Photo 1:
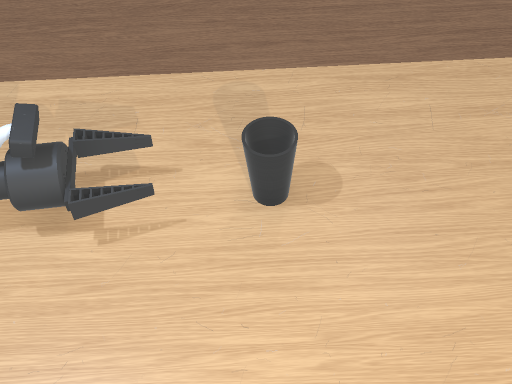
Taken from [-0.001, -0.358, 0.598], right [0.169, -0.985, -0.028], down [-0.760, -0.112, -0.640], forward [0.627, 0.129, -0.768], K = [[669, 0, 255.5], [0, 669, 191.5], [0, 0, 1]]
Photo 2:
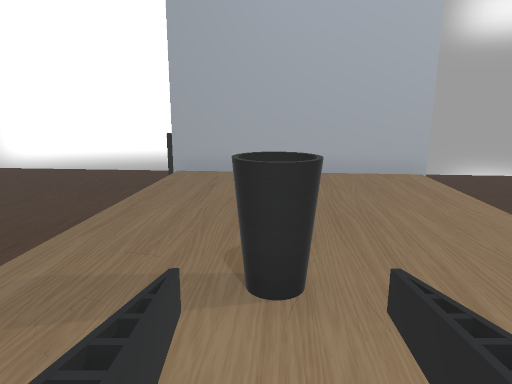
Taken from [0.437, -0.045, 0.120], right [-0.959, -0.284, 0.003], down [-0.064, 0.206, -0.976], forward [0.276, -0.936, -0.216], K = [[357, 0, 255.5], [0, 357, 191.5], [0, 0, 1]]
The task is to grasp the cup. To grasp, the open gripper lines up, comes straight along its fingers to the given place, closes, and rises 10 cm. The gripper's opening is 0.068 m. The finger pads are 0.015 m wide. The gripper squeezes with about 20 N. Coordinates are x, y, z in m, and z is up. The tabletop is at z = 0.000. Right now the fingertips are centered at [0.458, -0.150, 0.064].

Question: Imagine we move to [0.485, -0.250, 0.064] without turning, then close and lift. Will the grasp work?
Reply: No

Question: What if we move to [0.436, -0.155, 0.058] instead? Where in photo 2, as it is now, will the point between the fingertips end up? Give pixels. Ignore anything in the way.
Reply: [356, 308]

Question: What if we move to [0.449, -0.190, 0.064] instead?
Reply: [325, 249]
